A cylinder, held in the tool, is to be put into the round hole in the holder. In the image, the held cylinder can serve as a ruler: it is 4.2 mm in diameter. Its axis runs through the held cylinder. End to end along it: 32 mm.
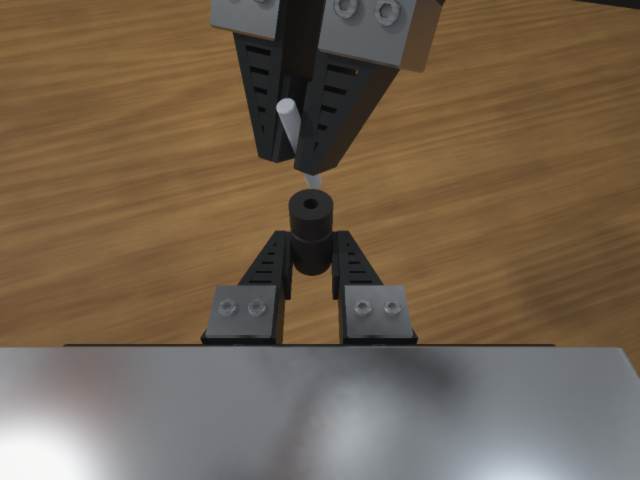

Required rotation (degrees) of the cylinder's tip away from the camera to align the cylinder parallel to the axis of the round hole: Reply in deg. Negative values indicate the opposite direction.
-18
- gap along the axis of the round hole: 0.89 cm
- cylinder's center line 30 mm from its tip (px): (287, 111)
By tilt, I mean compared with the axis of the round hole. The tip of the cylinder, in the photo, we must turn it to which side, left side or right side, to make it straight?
left
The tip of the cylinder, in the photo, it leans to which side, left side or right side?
right
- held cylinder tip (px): (314, 182)
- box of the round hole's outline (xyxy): [303, 198, 318, 209]
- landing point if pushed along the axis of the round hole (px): (315, 205)
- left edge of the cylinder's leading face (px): (307, 183)
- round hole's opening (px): (310, 203)
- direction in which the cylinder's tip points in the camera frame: [0.18, 0.39, 0.90]
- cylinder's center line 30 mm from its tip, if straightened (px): (313, 82)
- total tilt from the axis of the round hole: 21°
